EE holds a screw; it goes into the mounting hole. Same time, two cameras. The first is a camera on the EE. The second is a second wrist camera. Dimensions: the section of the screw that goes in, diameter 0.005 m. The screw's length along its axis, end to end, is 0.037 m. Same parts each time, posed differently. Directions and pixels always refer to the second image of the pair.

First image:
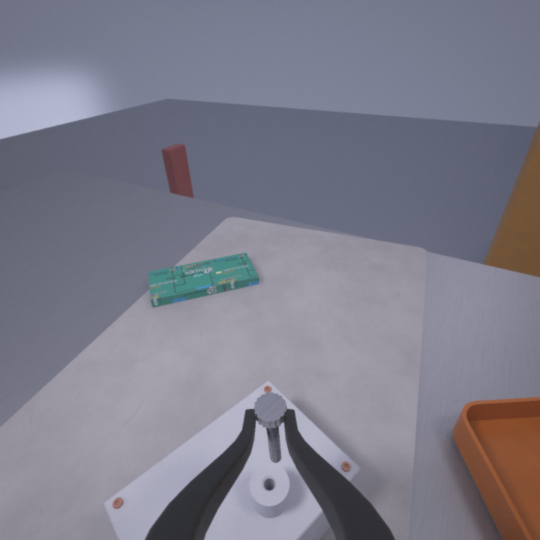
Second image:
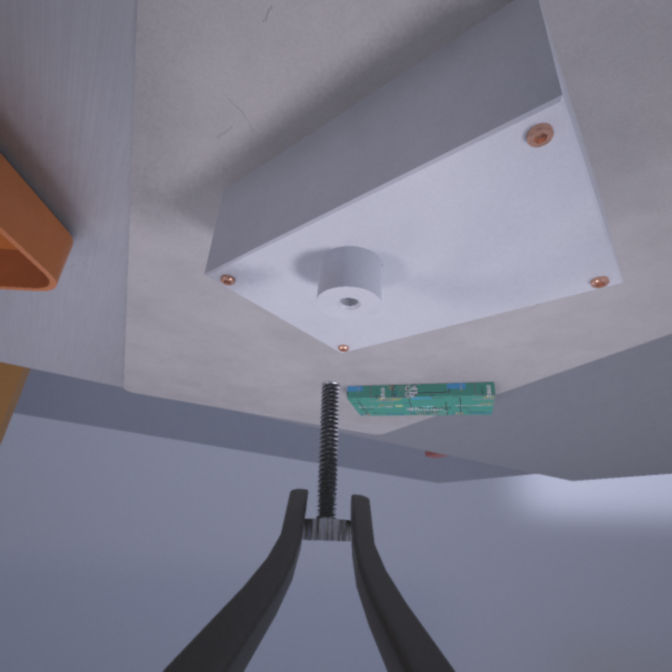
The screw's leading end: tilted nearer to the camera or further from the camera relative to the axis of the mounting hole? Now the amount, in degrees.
Further, 0.1 degrees
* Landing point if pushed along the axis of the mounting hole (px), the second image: [336, 303]

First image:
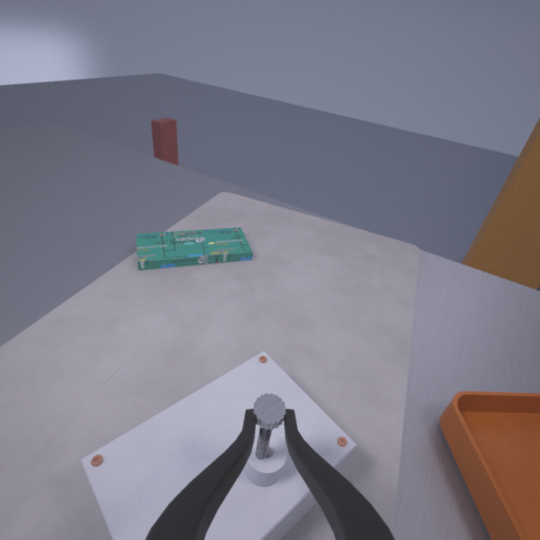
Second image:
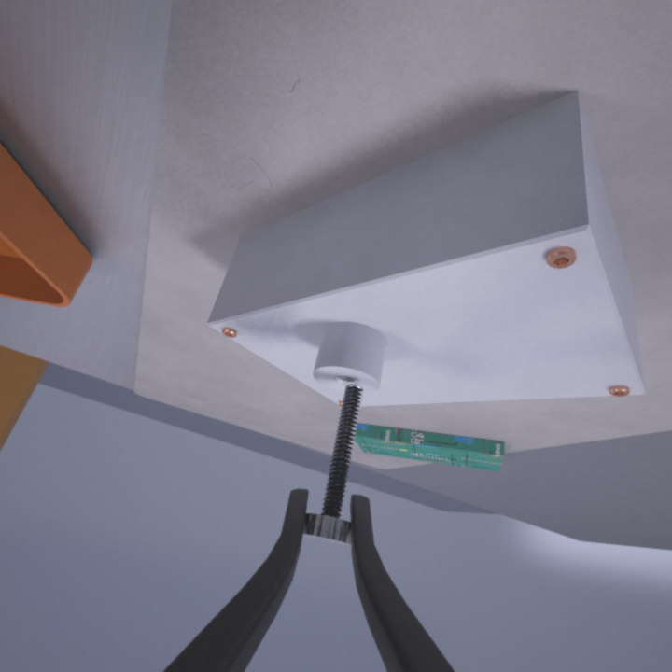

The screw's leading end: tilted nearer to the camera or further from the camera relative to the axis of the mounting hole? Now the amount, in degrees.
Further, 1.9 degrees
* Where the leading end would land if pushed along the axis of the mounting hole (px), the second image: [356, 379]
